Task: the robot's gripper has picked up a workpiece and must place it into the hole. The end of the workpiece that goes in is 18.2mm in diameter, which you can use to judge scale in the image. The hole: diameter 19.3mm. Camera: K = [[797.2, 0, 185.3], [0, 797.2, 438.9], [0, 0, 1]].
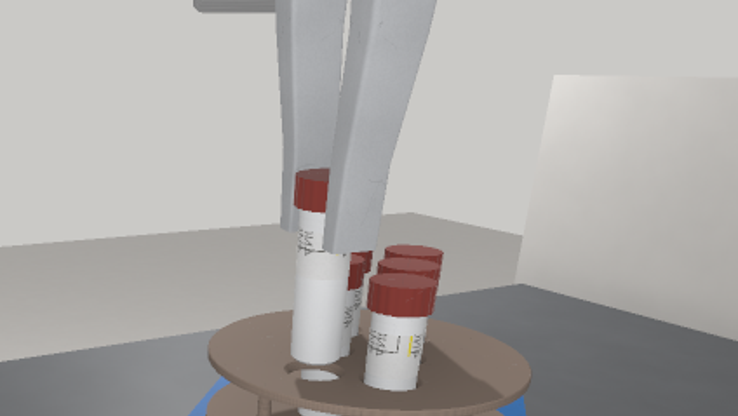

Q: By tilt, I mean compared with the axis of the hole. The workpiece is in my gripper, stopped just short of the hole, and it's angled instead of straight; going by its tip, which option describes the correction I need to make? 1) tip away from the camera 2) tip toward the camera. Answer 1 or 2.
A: 2
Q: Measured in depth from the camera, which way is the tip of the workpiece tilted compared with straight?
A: Away from the camera
